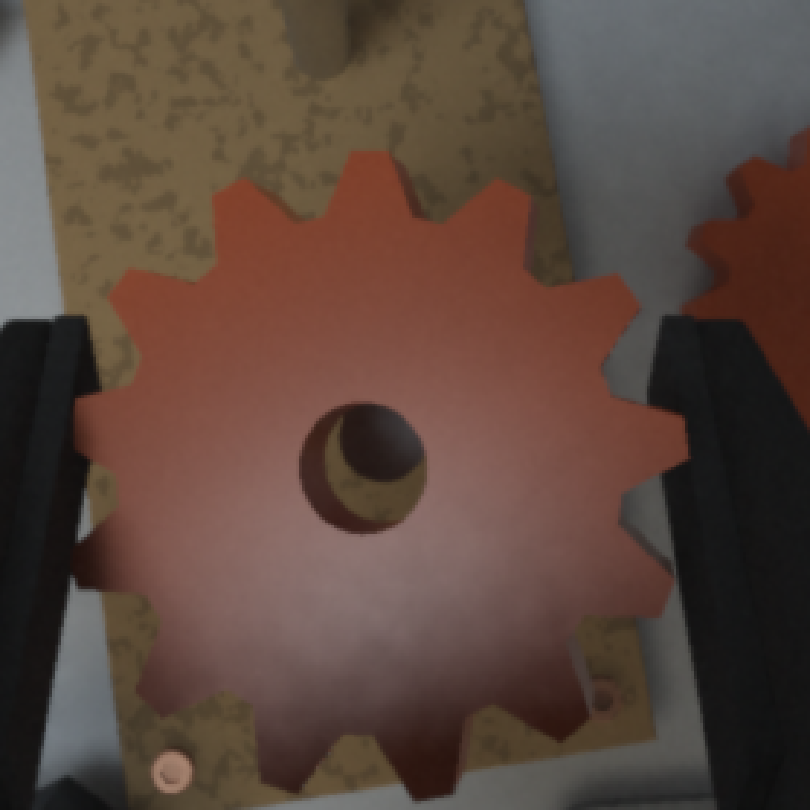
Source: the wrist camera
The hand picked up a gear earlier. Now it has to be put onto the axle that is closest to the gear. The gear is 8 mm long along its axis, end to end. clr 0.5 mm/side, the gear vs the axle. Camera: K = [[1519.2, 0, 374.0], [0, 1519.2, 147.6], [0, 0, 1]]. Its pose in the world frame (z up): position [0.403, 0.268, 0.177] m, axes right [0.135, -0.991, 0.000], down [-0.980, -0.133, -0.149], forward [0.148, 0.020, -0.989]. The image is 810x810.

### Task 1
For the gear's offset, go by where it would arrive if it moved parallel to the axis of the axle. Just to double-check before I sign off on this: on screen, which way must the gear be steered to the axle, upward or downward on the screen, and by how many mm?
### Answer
Upward, 1 mm
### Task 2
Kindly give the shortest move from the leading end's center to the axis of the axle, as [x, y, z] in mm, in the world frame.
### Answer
[0.8, 0.1, 0.0]
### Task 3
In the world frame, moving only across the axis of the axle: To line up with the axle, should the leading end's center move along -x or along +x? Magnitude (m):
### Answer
0.001 m +x
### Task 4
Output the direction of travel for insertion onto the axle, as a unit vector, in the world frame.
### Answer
[0.00, 0.00, -1.00]
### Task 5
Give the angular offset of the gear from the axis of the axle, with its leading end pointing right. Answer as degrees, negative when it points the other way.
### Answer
9
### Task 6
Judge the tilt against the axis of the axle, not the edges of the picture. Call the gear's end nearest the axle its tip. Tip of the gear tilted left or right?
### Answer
Right
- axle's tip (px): (383, 437)
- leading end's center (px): (383, 459)
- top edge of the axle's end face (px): (383, 392)
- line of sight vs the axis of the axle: 2 degrees
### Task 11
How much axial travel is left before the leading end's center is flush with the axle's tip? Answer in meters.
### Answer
Unclear when looking along the axis: about 0.010 to 0.023 m. A look from the side would help.
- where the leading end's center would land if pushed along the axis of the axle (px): (382, 448)
